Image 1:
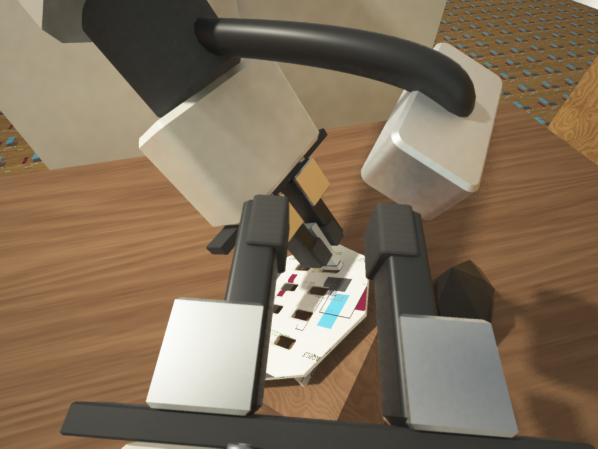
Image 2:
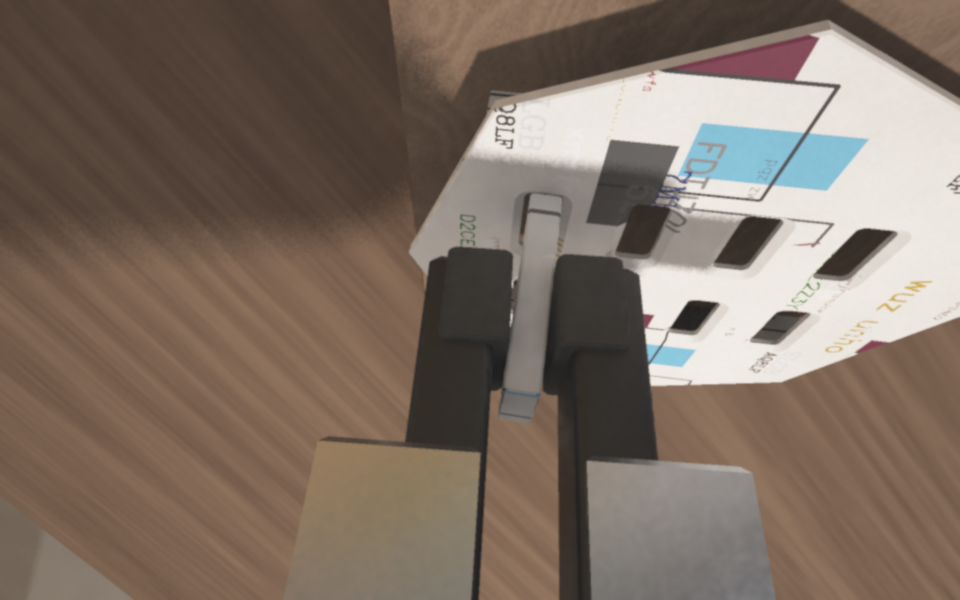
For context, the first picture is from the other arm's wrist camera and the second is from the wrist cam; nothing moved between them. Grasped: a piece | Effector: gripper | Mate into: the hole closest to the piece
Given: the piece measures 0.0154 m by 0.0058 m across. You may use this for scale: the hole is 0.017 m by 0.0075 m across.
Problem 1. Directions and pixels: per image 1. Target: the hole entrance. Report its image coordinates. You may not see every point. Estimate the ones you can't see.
(330, 267)
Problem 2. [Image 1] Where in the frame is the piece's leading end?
(333, 267)
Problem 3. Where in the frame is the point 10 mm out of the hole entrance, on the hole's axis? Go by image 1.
(324, 257)
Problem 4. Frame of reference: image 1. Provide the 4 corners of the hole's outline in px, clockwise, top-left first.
(324, 263), (342, 264), (337, 271), (319, 270)
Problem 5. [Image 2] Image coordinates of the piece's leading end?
(541, 219)
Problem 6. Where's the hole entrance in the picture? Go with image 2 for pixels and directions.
(539, 227)
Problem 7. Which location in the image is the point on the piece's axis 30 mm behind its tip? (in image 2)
(523, 362)
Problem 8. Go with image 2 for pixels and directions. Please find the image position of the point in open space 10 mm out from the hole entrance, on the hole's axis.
(535, 268)
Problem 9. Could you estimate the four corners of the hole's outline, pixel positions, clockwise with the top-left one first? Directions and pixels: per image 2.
(524, 197), (564, 201), (552, 254), (517, 250)
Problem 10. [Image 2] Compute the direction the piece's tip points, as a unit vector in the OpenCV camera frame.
[0.16, -0.87, 0.47]
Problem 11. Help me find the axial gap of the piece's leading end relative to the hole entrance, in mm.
0.5 mm
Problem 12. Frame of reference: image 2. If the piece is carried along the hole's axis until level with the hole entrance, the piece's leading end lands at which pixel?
(542, 217)
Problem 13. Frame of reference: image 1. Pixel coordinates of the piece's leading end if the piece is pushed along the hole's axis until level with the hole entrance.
(334, 267)
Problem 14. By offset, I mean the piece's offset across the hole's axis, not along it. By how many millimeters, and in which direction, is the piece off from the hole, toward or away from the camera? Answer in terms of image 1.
2.7 mm toward the camera
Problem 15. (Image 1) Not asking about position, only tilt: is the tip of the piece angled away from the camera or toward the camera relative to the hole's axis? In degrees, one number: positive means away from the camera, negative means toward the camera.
-3
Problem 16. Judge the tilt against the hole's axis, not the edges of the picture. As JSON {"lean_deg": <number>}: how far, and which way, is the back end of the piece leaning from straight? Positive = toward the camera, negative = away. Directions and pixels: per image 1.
{"lean_deg": -3}
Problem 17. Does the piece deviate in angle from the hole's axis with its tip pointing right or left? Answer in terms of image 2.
right
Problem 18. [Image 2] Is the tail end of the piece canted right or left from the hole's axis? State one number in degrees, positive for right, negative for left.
-2
